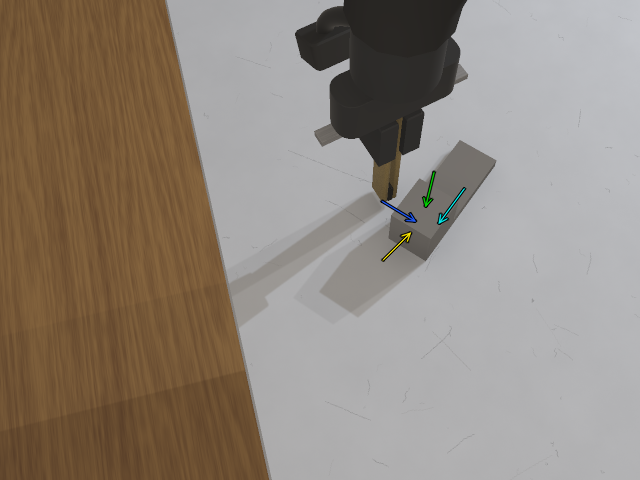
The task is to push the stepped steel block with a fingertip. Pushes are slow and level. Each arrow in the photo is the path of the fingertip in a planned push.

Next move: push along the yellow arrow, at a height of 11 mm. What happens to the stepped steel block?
It slides along with almost no turn.

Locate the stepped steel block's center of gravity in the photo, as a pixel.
(432, 208)
